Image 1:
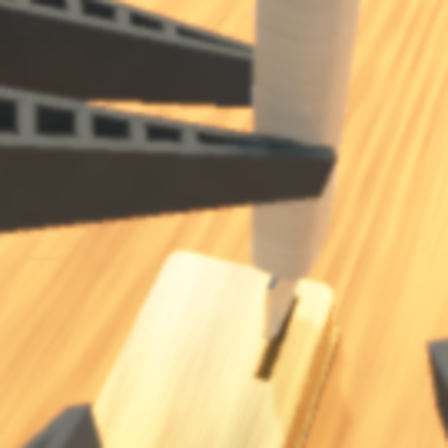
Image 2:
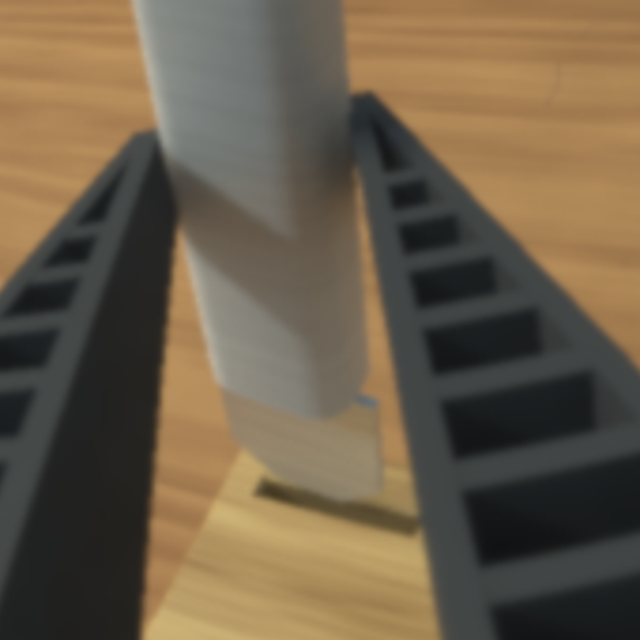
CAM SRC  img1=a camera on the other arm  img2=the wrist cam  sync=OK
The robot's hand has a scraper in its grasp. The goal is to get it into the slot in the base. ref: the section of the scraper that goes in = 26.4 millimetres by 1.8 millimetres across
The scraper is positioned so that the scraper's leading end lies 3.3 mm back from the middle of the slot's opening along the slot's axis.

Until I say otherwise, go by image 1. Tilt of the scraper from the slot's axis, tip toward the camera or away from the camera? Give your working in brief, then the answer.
If it were straight, the scraper would be seen about 37° from end-on
It's seen about 32° from end-on
Its tail end leans 37 - 32 = 5° toward the camera, so its tip points away from the camera
Final answer: Away

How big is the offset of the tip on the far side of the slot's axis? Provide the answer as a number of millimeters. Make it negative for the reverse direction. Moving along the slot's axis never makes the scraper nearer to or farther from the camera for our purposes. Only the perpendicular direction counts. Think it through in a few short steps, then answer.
Image 1: tip at (283, 315), slot at (277, 335)
Image 2: tip at (310, 488), slot at (338, 506)
Let g be the gap along the axis, d the offset away from image 1's camera, and s the offset to the right in image 1
s ≈ 1.6 mm
In image 1 it looks 5.4 mm out along the axis: 0.58 g + 0.82 d = 5.4
In image 2 it looks -3.5 mm across the axis (right is positive): -0.95 d + 0.32 s = -3.5
Solving: g = 3.3 mm, d = 4.2 mm
Final answer: 4.2

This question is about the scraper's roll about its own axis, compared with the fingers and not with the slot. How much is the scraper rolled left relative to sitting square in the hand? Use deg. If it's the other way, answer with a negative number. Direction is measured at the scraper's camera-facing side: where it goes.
32

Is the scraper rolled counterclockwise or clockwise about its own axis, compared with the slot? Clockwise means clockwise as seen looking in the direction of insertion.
Clockwise

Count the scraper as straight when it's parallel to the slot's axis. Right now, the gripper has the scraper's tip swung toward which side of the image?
Left

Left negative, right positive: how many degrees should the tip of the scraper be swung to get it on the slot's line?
2°
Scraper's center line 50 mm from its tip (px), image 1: (293, 194)
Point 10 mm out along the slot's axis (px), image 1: (277, 313)
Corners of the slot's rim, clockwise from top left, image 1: (286, 293), (299, 296), (268, 380), (254, 377)
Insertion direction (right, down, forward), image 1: [-0.04, 0.59, 0.80]
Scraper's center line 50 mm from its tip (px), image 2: (278, 283)
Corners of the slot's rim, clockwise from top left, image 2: (265, 476), (422, 516), (415, 535), (257, 494)
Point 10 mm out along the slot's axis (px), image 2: (329, 475)
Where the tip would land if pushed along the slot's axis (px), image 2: (313, 497)
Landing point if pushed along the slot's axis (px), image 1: (283, 322)

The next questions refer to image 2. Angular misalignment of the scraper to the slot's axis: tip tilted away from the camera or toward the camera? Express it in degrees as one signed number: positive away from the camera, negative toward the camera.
-1
